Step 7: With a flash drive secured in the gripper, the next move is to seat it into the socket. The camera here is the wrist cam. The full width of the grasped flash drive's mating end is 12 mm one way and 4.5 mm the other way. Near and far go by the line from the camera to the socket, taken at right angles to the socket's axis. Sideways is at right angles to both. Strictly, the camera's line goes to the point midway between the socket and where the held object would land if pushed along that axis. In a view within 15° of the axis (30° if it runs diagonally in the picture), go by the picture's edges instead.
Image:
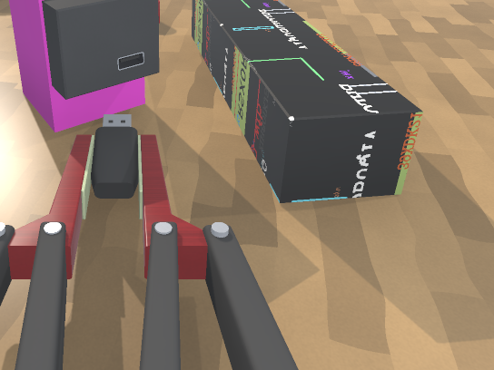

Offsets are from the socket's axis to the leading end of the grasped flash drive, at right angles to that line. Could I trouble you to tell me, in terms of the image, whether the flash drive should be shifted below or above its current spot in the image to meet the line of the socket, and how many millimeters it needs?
Above, 23.4 mm
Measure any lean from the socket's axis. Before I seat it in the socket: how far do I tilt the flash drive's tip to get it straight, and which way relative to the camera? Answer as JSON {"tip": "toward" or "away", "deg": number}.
{"tip": "toward", "deg": 17.7}
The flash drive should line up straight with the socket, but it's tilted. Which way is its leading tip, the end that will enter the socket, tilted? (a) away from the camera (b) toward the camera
a
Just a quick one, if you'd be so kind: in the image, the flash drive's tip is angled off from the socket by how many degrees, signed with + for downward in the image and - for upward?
-25.8°
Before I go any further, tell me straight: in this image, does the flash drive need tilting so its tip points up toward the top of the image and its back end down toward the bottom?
No
